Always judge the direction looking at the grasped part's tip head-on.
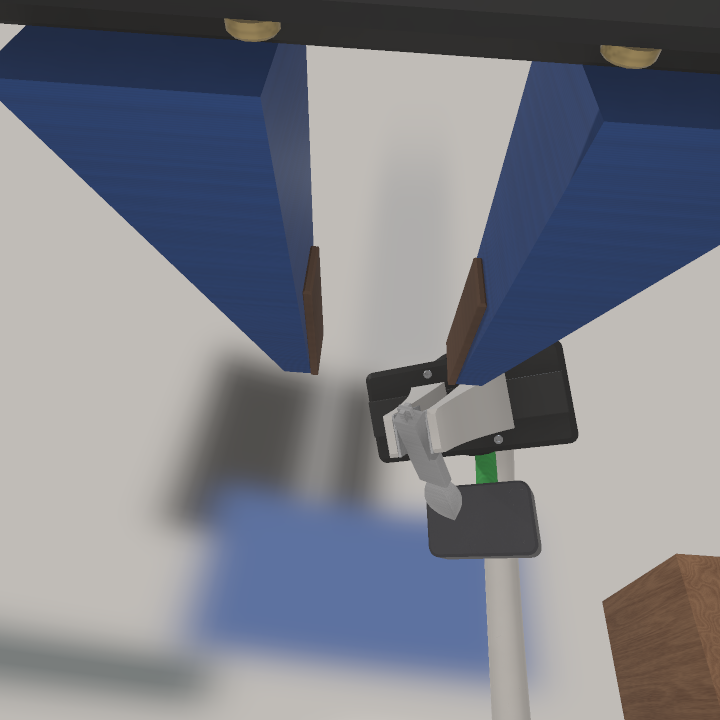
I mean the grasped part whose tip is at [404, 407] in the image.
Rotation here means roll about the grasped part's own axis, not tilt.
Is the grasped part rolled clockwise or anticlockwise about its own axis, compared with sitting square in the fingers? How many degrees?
24° clockwise
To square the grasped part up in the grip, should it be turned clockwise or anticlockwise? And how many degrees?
24° anticlockwise
